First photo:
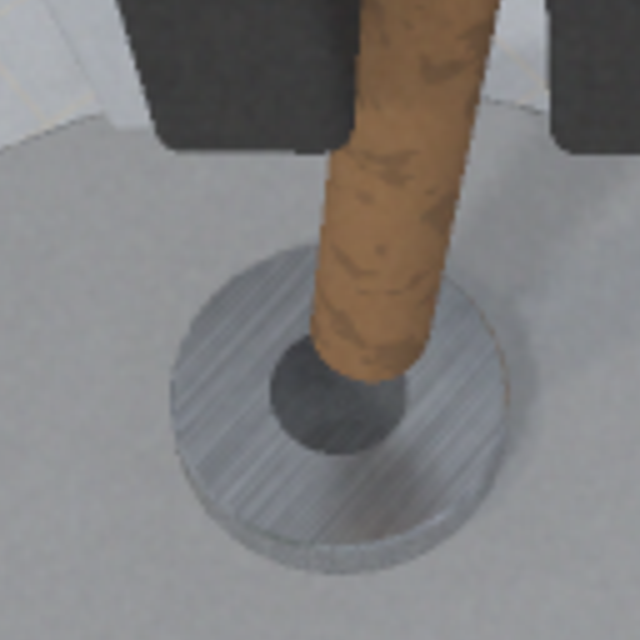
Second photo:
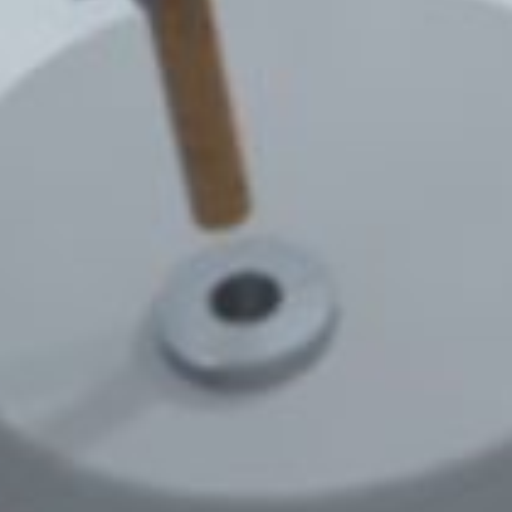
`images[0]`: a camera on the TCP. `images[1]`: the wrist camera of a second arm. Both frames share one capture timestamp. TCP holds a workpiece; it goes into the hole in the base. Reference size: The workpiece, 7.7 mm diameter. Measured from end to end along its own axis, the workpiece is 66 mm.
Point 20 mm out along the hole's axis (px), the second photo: (234, 185)
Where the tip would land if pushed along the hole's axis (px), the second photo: (230, 288)
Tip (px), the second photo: (222, 210)
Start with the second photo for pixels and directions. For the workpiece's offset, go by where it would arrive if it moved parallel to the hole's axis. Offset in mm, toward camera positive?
-2.2 mm
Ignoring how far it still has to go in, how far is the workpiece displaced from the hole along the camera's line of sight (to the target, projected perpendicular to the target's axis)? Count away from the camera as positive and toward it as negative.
+2.2 mm
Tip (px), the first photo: (370, 326)
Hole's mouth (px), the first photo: (339, 391)
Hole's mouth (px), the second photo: (245, 297)
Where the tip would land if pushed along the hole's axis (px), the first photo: (374, 410)
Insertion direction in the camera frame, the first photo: [-0.06, 0.58, 0.81]
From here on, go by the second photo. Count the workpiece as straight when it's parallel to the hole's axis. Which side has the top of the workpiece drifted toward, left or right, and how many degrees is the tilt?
Left, 5°
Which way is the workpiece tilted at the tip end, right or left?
Right
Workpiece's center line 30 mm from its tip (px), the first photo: (407, 98)
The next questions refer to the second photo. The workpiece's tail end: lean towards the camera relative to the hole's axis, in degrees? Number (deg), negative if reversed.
-2
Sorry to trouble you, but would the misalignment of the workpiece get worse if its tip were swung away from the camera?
No
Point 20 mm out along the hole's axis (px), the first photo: (329, 265)
